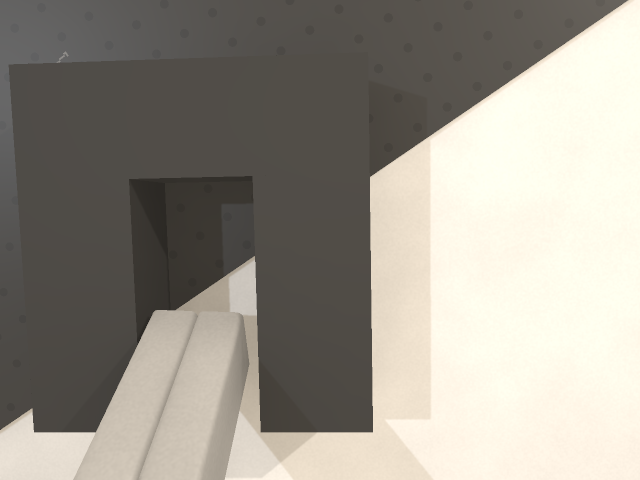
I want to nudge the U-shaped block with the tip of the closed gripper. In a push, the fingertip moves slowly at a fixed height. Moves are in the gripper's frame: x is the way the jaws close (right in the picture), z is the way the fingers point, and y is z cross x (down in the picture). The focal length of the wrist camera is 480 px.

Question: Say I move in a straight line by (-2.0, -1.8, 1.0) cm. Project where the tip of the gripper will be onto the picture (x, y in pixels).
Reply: (127, 256)

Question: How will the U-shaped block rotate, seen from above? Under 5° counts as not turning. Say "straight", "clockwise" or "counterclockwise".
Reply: clockwise
